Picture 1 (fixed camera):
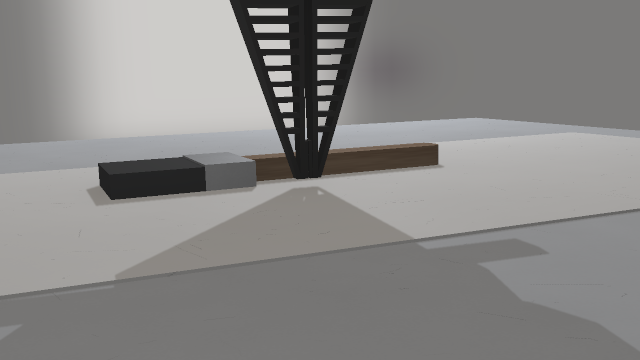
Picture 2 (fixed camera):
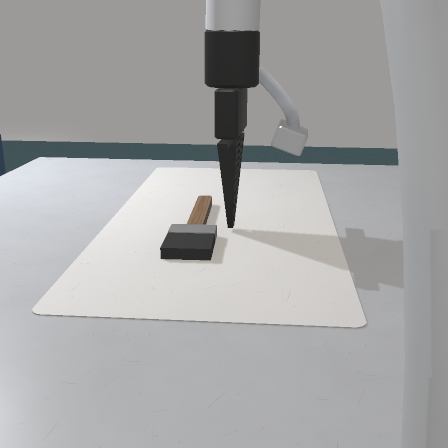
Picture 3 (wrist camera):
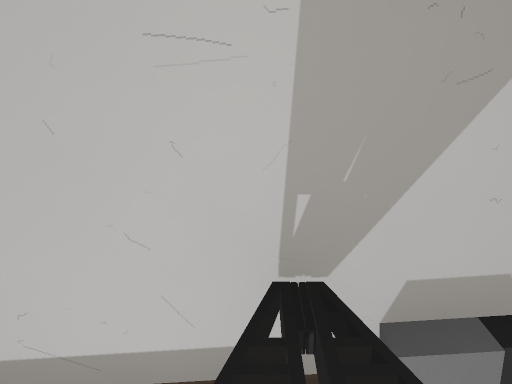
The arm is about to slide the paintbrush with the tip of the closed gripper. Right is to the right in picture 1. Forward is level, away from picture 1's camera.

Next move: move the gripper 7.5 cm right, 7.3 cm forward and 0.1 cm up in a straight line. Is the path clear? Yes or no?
No
